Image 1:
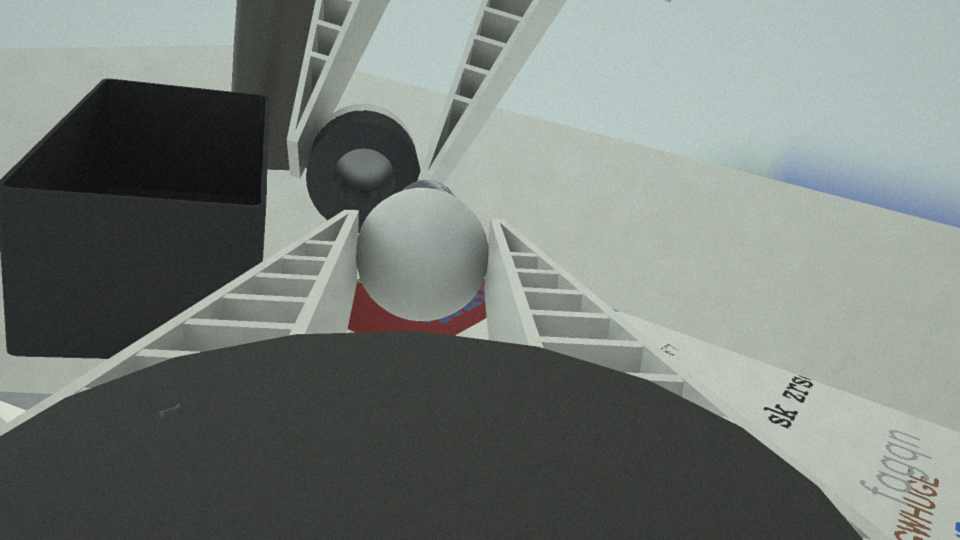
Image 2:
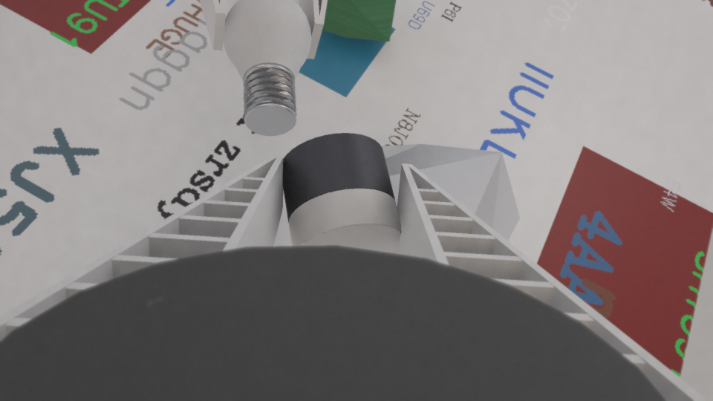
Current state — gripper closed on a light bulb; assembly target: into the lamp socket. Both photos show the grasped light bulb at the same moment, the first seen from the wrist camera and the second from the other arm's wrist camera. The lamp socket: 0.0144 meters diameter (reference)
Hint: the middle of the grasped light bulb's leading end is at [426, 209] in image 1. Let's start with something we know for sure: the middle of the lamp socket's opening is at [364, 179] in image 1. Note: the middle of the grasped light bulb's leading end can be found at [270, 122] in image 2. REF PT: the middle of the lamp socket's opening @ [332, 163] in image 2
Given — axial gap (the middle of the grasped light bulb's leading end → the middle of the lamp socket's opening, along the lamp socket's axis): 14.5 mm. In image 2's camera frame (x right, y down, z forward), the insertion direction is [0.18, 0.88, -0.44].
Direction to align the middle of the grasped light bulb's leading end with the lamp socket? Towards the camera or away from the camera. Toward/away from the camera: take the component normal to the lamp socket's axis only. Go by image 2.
Away

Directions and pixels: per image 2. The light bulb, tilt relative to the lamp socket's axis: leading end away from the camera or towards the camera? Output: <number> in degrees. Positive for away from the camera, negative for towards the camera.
-2

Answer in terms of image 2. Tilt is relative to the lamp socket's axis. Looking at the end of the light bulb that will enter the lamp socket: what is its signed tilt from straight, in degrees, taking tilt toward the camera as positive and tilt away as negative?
2°

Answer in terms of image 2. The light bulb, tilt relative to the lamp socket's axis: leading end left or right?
Left
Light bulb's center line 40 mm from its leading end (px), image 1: [420, 274]
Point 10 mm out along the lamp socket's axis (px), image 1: [364, 190]
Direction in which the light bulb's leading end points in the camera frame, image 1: [-0.04, -0.37, 0.93]
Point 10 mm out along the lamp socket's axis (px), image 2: [326, 130]
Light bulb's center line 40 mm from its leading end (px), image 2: [266, 10]
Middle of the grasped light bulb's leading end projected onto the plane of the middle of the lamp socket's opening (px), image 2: [277, 169]
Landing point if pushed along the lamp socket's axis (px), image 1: [422, 191]
